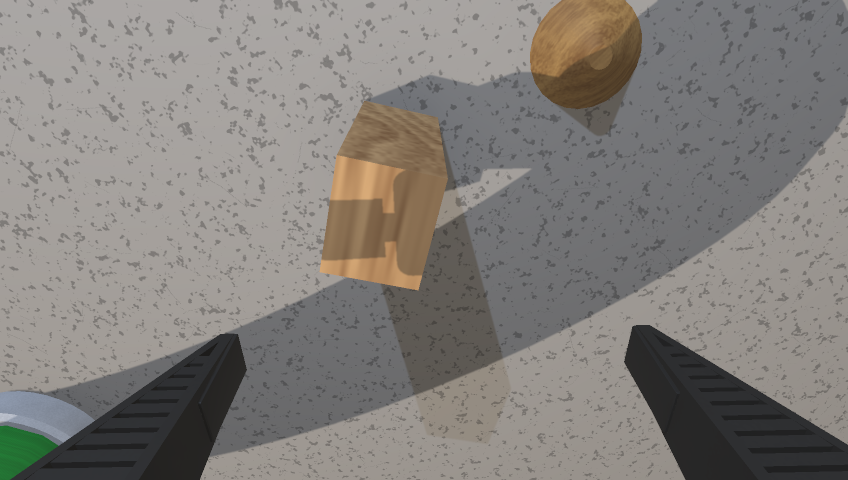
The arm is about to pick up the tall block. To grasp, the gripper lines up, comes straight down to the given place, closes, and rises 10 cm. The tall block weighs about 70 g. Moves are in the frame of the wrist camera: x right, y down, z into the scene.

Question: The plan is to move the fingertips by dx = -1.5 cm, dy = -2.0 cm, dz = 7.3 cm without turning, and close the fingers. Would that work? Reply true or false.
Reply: false

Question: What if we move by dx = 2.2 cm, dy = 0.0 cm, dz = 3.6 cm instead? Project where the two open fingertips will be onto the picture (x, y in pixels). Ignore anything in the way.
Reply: [353, 325] and [646, 319]

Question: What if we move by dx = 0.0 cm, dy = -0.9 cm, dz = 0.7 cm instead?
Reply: [253, 312] and [616, 305]
